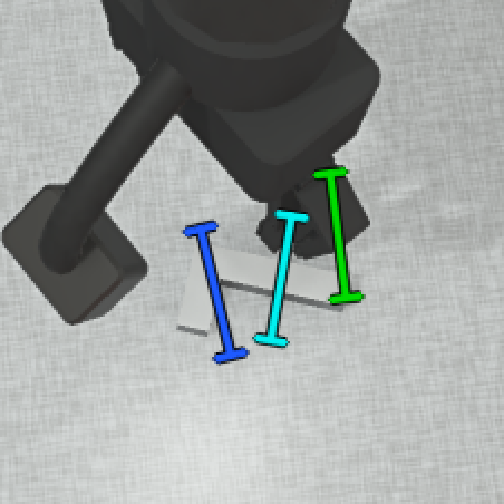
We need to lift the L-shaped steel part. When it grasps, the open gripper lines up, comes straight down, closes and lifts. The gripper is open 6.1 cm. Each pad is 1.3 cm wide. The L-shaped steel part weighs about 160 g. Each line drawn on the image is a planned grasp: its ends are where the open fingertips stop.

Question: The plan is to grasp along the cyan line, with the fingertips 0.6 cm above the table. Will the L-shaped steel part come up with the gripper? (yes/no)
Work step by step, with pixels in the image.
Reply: Open fingertips: [270, 340] and [291, 216]
Way in: clear.
The fingers overlap it by 0.8 cm from their tips.
Width at the pads: 1.4 cm
Once gripped, the pads press on it head-on.
Weight: about 160 g
Center of mass: [251, 284], 1.4 cm horizontally from the middle of where it's gripped
The pads can hold that.
Answer: yes
